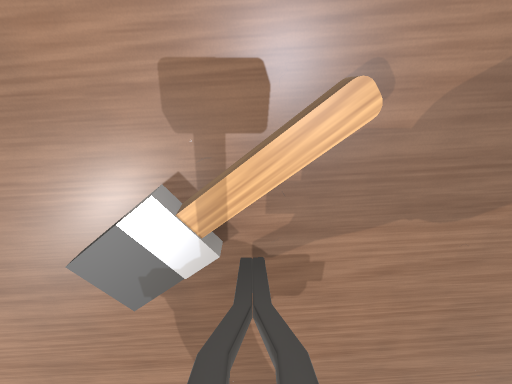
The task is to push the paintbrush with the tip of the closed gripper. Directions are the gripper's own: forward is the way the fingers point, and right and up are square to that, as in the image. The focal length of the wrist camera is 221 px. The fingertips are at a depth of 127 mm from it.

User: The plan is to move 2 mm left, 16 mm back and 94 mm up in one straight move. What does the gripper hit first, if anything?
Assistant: Nothing

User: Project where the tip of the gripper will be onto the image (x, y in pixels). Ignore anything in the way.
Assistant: (245, 83)
